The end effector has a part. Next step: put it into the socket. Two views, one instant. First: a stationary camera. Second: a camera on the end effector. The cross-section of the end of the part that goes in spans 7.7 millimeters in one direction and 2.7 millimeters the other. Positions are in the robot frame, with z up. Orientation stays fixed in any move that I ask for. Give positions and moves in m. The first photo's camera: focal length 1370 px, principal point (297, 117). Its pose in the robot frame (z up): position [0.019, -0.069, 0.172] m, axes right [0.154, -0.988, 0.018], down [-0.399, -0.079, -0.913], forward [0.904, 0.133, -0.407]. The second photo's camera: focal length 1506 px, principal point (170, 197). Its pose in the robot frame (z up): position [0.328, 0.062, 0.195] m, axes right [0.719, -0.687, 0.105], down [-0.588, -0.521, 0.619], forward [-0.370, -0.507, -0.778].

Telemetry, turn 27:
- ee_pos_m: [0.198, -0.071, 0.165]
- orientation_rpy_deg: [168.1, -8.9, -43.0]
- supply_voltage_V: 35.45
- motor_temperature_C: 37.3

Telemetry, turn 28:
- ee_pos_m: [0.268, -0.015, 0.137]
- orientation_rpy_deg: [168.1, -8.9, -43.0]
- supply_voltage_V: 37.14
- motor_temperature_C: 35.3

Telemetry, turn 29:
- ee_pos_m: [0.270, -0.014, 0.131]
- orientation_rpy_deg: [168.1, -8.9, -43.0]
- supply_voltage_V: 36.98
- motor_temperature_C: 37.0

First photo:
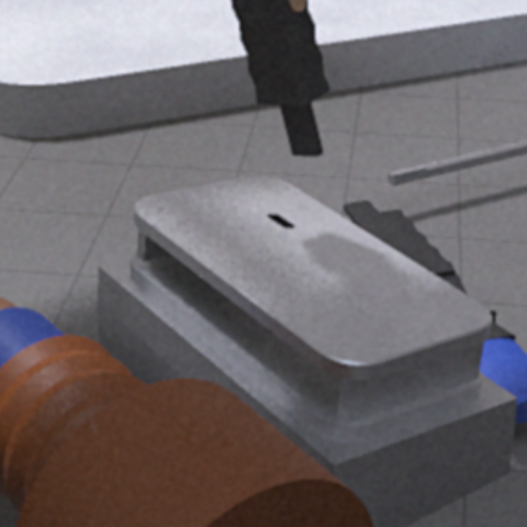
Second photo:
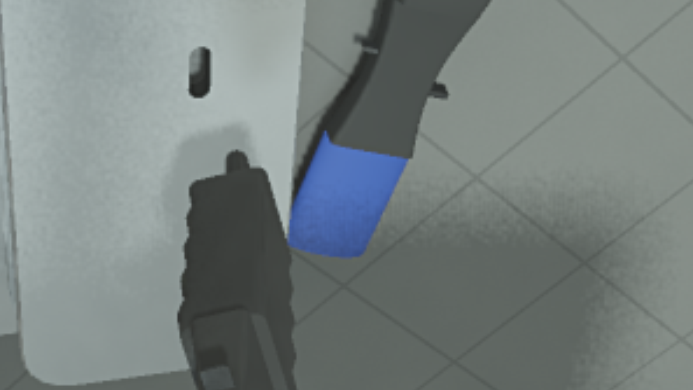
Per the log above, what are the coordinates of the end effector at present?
[0.270, -0.014, 0.131]
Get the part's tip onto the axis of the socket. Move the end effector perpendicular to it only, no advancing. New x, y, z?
[0.272, -0.010, 0.131]
